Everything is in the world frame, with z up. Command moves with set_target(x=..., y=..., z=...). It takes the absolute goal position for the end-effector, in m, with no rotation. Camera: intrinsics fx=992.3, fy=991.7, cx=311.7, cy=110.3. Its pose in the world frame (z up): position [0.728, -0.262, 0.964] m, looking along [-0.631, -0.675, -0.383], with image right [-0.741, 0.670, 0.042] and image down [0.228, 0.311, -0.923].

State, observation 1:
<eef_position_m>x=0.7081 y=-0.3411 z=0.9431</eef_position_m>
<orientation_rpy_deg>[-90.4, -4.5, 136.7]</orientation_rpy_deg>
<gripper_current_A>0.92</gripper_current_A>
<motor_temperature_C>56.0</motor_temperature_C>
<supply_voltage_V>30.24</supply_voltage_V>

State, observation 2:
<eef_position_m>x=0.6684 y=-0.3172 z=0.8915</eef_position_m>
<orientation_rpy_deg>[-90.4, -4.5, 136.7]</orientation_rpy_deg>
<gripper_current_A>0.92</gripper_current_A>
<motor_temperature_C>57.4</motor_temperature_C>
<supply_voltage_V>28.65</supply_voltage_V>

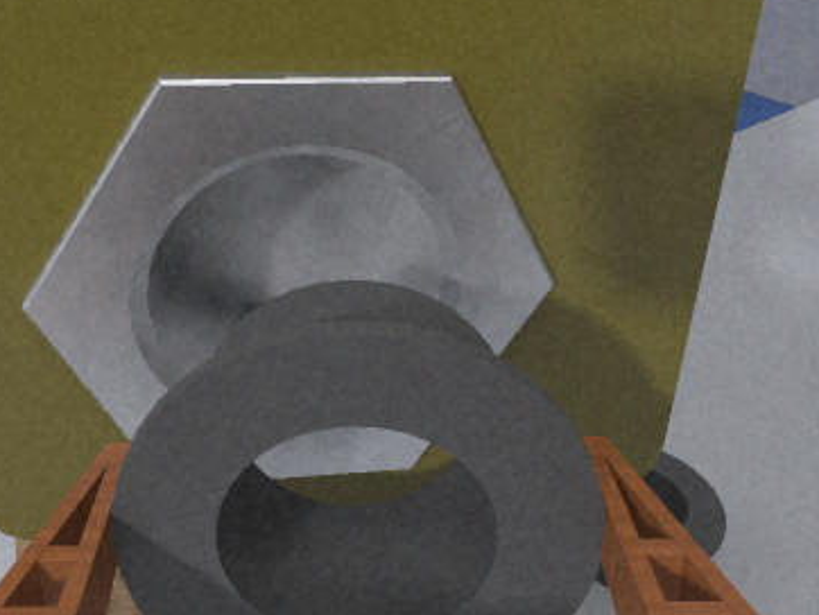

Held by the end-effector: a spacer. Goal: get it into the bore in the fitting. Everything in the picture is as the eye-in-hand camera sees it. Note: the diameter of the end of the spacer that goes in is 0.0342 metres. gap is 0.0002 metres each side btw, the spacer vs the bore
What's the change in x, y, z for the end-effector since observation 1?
x=-0.0397 y=0.0239 z=-0.0516
